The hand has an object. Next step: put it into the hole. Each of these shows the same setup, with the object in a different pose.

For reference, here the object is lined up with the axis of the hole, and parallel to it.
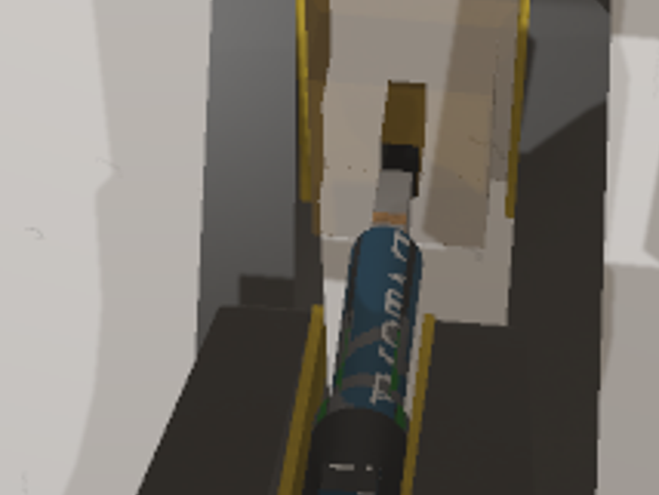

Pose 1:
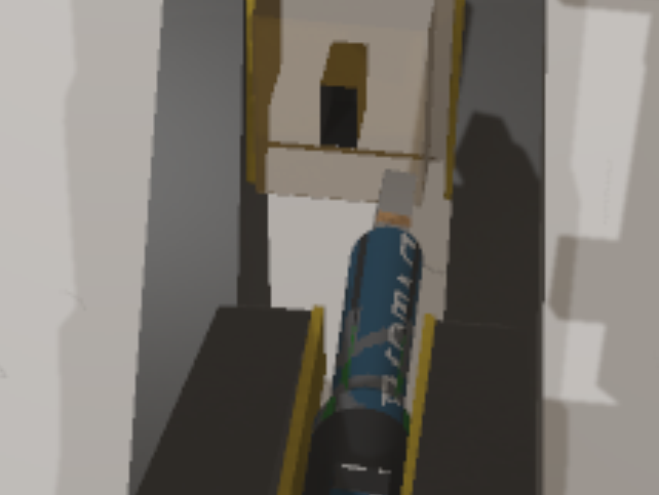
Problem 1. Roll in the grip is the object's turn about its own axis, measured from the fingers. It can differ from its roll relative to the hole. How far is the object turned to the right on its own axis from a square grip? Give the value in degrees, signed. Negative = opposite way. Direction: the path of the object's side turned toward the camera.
9
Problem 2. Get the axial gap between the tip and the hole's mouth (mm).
12 mm
